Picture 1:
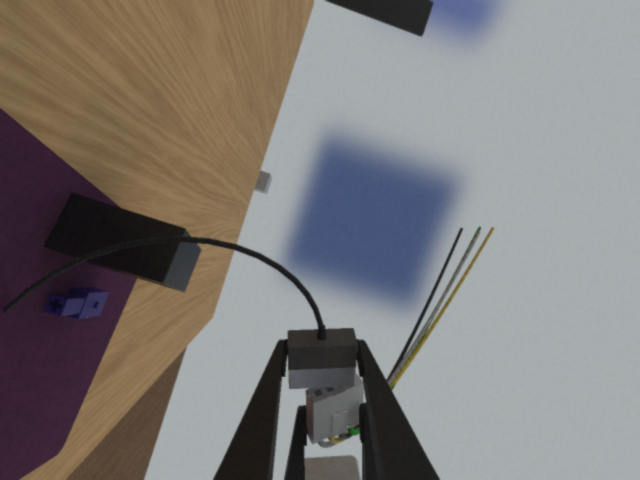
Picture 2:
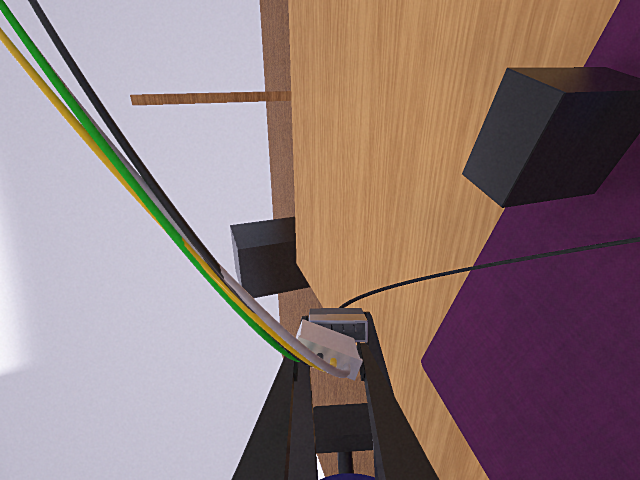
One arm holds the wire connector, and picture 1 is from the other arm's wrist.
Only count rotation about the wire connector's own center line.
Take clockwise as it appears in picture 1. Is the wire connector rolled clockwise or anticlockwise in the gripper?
anticlockwise

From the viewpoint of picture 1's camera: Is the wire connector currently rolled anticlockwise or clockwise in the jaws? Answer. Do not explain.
anticlockwise

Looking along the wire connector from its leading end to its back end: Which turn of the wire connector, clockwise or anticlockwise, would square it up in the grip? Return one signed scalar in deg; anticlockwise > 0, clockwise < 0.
-22

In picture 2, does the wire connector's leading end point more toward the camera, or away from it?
away

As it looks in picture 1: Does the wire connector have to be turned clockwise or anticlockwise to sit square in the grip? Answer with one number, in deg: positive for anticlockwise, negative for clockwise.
-22
